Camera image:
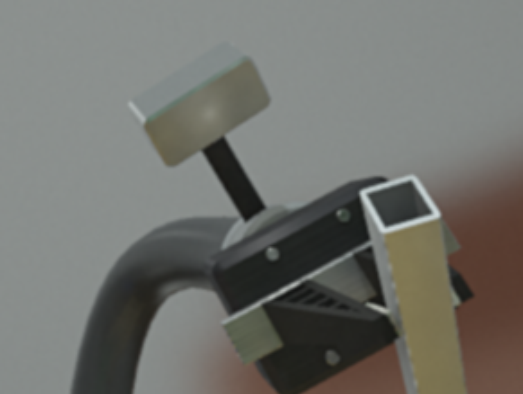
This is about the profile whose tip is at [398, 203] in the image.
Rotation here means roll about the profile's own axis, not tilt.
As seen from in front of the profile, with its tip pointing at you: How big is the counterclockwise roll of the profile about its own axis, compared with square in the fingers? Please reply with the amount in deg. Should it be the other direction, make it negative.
-14
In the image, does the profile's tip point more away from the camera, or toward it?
Toward
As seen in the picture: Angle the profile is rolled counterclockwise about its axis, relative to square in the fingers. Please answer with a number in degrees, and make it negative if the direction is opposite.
-14
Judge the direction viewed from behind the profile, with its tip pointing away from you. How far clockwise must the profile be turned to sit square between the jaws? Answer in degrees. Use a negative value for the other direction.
14
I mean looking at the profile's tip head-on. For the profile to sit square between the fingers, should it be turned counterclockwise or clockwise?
Counterclockwise
